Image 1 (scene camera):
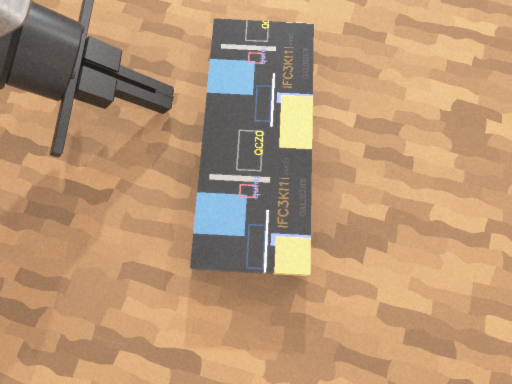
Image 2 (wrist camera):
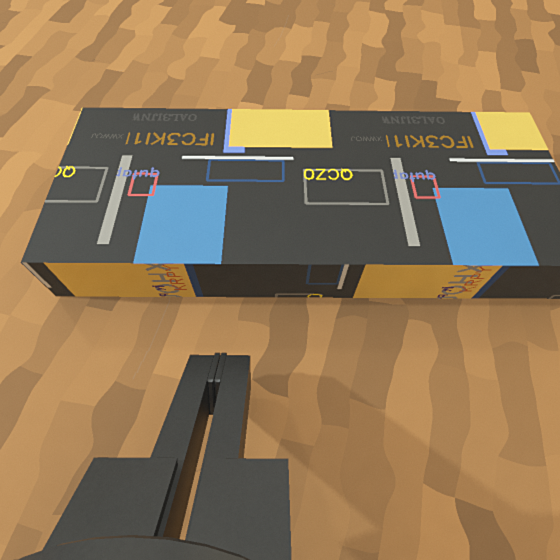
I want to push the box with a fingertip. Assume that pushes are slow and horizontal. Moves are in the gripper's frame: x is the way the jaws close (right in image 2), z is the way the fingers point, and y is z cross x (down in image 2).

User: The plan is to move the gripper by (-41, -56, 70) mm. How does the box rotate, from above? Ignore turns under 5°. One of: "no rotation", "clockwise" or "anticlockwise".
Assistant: clockwise

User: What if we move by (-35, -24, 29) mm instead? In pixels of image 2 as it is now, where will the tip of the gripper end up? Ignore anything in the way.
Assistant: (137, 269)
